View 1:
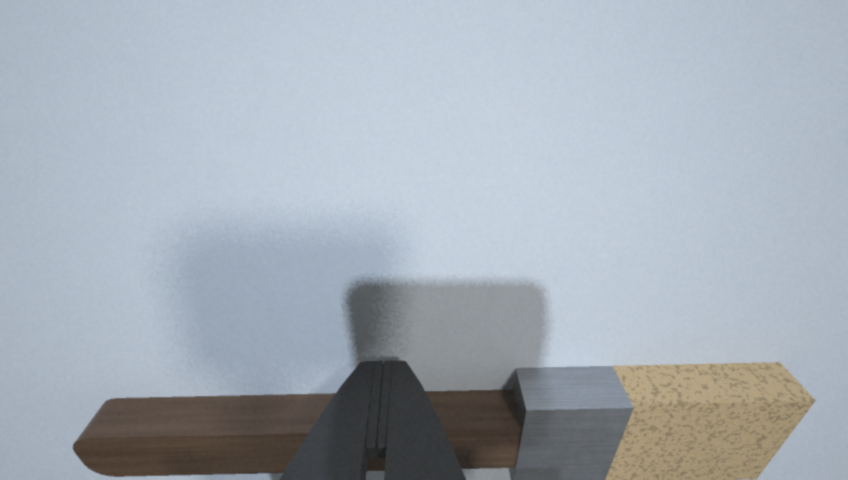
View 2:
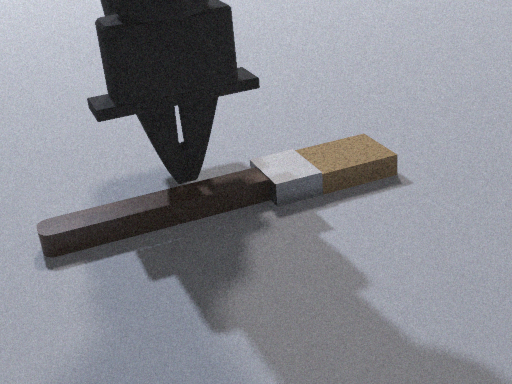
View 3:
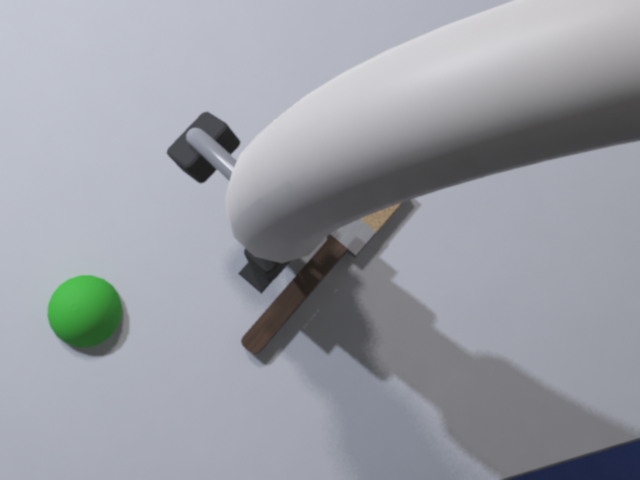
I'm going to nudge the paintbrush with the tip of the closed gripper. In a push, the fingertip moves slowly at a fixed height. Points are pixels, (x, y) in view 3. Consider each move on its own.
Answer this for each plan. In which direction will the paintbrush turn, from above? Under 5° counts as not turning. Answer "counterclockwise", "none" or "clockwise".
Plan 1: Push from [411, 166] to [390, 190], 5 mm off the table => none
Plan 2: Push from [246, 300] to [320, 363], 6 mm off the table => counterclockwise
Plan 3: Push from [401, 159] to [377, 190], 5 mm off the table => none
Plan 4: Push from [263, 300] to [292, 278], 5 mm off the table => none
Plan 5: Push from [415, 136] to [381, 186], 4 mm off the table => none
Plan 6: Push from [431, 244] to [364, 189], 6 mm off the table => counterclockwise
